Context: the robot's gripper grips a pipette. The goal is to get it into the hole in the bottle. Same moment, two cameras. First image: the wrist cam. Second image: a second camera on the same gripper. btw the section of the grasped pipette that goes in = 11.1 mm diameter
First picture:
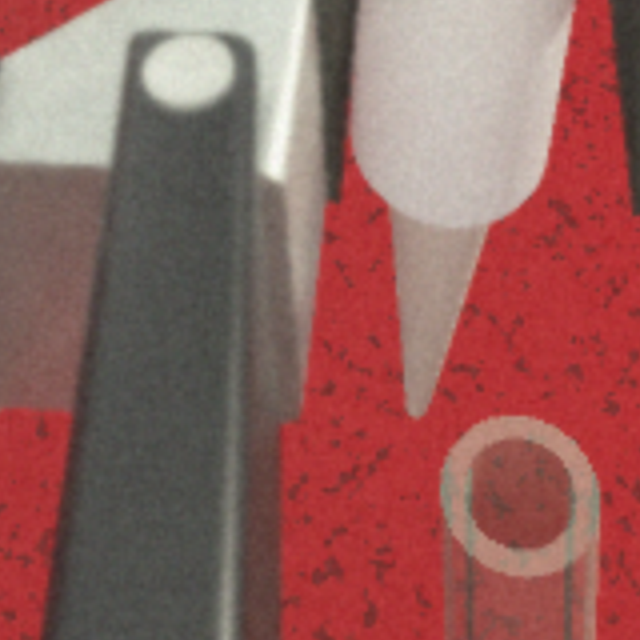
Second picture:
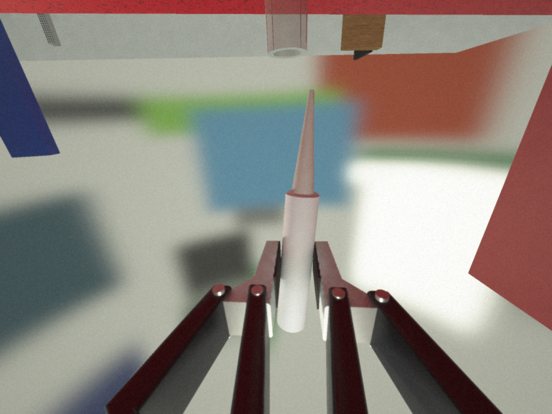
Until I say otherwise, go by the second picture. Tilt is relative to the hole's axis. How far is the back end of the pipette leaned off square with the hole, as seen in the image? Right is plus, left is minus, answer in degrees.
-5°
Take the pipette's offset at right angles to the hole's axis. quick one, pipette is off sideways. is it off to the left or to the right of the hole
to the right
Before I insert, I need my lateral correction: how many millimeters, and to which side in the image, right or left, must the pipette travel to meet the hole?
11 mm, left
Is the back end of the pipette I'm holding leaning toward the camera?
Yes.
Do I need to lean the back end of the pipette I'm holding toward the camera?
No.
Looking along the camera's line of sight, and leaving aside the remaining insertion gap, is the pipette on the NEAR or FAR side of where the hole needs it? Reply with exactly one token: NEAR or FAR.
NEAR
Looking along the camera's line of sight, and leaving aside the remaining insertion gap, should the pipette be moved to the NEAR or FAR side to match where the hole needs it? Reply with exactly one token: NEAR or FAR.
FAR
